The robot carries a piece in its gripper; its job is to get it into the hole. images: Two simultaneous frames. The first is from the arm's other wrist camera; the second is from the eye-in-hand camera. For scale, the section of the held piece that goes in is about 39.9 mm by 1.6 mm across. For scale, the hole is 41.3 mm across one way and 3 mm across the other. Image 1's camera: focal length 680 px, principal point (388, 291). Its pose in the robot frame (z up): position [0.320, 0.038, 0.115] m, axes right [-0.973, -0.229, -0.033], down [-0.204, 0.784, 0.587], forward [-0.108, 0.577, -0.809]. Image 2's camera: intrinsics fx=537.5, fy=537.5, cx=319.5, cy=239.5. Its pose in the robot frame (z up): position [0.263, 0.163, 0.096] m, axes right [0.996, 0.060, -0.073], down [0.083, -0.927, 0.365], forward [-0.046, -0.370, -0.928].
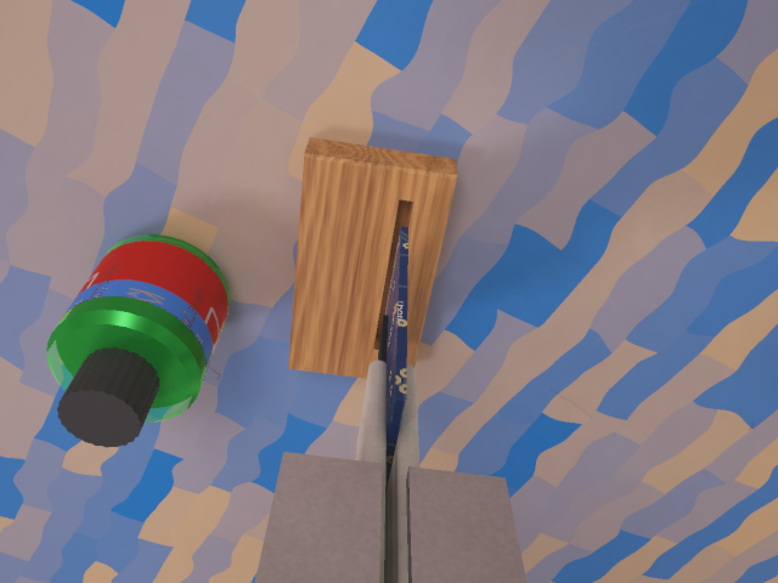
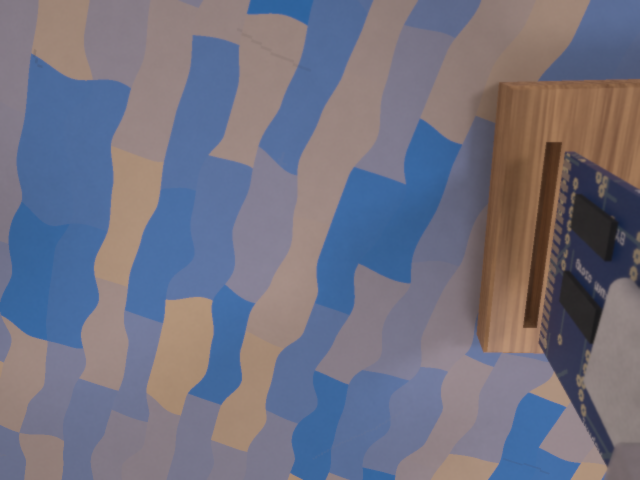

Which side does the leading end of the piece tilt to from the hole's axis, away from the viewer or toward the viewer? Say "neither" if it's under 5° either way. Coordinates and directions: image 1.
neither

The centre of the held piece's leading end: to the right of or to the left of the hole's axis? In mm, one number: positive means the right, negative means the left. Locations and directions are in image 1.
-0.1

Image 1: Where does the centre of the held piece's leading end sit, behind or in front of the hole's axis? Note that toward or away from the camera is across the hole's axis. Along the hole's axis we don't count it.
behind

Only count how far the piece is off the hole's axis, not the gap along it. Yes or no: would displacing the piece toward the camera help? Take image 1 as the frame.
Yes

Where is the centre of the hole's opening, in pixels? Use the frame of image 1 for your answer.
(391, 281)

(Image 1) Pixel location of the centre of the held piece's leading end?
(390, 305)

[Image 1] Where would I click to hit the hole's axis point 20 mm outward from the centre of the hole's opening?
(388, 338)

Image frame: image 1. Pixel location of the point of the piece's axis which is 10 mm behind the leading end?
(388, 335)

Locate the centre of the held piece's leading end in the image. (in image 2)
(554, 253)

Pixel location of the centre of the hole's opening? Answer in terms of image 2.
(541, 241)

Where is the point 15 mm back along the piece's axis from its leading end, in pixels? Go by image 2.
(584, 288)

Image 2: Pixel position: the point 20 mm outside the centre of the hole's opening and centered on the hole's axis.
(576, 283)

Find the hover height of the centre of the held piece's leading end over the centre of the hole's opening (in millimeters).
8.2

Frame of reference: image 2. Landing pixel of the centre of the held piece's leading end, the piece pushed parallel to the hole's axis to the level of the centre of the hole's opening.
(541, 238)

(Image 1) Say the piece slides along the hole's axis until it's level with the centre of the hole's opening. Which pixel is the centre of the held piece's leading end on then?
(391, 283)

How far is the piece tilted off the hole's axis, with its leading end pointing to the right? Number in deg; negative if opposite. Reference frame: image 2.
+0.2
